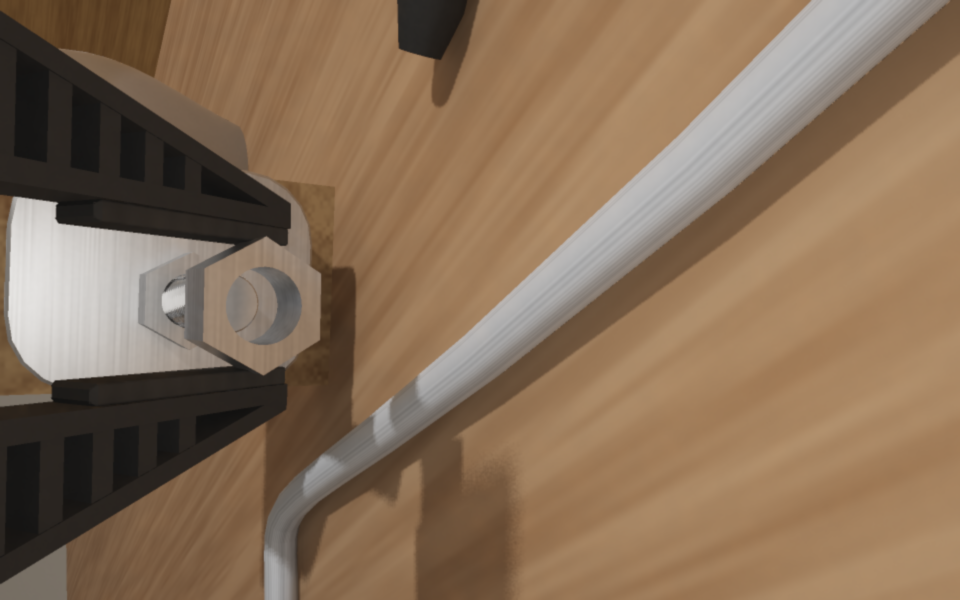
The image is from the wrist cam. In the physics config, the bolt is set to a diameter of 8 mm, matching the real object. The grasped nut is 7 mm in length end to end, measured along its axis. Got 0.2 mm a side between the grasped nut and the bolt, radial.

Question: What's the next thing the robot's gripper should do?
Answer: Tilt the grasped nut's tail end 5° left, pivoting on its leading end. Shift the grasped nut 1.0 mm right. Then push it straight on.
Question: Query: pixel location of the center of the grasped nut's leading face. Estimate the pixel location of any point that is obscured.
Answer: [242, 305]
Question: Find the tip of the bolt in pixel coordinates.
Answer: [228, 303]
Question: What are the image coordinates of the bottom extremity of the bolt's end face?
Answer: [228, 333]
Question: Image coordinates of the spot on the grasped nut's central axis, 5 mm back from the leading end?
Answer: [258, 305]
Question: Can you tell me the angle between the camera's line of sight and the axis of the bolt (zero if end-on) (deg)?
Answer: 14°
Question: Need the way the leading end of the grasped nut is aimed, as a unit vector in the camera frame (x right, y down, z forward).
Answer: [-0.61, -0.01, 0.79]
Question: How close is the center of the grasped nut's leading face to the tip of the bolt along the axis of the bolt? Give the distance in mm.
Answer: Unclear when looking along the axis: about 1 to 12 mm. A side view would settle it.
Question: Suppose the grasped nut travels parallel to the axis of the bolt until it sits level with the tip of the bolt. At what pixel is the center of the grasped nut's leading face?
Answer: [220, 303]
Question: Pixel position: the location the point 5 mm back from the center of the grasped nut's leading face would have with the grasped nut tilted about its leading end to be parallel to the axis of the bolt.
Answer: [254, 306]
